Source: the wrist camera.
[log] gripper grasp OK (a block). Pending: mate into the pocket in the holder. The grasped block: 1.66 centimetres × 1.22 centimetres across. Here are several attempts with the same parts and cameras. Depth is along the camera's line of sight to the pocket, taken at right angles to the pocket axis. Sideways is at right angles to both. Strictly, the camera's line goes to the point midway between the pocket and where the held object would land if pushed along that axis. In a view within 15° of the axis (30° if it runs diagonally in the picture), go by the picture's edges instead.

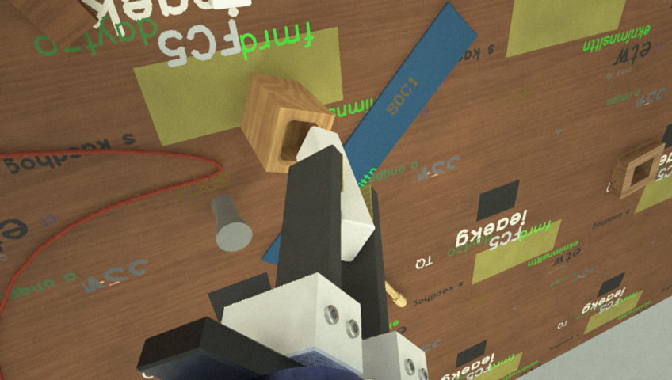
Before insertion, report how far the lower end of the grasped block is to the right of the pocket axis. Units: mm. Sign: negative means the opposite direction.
4.5
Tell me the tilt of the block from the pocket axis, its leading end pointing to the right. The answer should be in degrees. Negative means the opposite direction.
13.3
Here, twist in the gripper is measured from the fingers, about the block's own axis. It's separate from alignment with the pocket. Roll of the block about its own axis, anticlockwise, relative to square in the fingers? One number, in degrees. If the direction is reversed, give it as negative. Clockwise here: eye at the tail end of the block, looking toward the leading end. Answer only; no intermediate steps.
28.5
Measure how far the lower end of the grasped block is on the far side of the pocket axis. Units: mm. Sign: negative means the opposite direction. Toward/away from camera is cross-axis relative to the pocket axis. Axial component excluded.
-2.7
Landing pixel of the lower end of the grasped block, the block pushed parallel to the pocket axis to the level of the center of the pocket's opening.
(305, 132)
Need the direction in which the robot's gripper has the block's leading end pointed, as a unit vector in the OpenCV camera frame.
[-0.21, -0.63, 0.75]
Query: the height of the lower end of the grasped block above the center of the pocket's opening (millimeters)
13.7

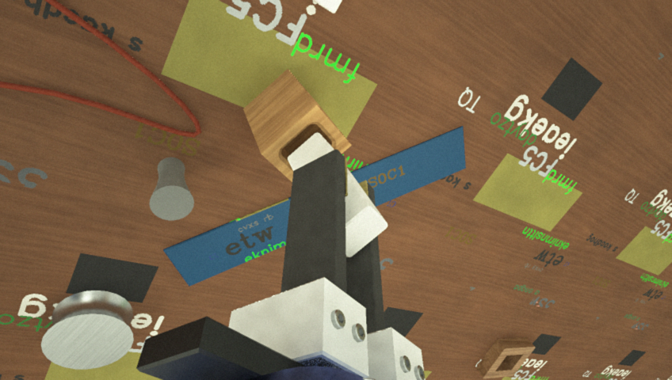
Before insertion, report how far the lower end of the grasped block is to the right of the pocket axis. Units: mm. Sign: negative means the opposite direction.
0.0
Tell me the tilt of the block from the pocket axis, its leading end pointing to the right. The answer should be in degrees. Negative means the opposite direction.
0.0
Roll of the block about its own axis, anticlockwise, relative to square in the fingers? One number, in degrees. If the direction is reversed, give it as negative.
0.0
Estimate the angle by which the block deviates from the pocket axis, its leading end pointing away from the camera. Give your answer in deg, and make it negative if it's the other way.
0.0
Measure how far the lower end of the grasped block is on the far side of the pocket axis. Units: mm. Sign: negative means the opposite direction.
0.0
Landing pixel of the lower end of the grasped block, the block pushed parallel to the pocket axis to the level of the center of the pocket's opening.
(307, 149)
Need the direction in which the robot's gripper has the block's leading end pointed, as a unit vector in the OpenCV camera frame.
[-0.32, -0.52, 0.79]
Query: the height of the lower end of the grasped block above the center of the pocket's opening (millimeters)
3.9

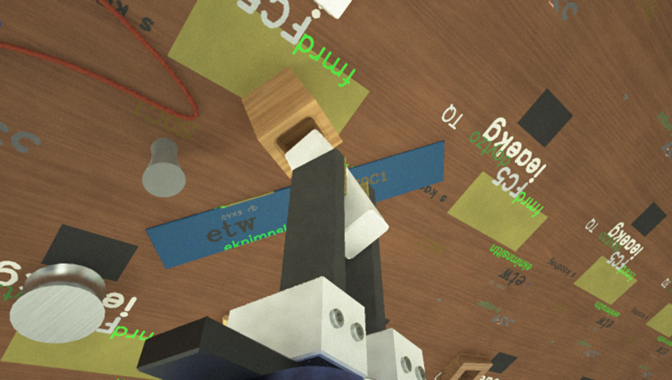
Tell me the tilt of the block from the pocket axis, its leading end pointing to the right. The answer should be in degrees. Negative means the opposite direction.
-0.2
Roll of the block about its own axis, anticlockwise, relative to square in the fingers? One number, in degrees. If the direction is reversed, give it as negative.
0.0
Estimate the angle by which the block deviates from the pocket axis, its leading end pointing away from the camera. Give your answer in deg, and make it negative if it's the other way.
-3.6
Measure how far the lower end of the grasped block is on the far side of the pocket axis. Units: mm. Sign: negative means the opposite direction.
-3.7
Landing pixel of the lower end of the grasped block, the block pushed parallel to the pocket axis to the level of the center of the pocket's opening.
(298, 134)
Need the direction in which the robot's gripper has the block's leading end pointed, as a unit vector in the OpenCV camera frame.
[-0.35, -0.56, 0.75]
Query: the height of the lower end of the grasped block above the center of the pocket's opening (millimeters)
15.7

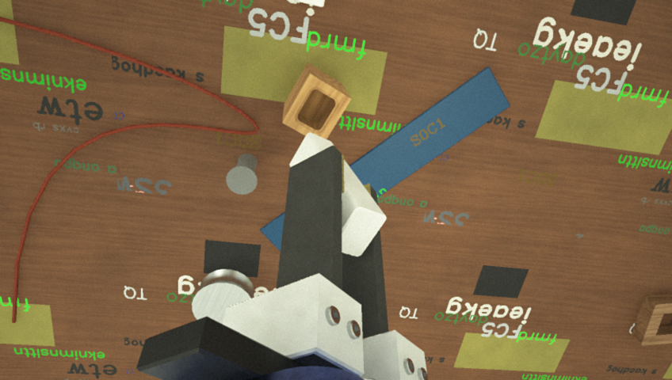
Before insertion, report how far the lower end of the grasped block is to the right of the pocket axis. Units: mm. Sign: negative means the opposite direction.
-5.2
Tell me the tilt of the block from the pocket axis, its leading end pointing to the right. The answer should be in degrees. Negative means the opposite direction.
-13.8
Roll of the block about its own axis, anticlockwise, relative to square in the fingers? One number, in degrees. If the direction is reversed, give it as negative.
20.8
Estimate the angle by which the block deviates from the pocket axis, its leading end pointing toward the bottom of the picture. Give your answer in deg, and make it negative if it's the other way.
-9.3
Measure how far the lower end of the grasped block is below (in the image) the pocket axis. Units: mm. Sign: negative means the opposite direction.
4.6
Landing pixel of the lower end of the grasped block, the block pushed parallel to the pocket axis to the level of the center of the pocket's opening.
(307, 119)
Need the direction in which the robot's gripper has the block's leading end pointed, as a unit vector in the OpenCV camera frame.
[-0.32, -0.52, 0.79]
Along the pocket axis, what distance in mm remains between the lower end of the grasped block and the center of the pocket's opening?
Hard to tell when looking along the axis: about 50 to 73 mm. A look from the side would help.
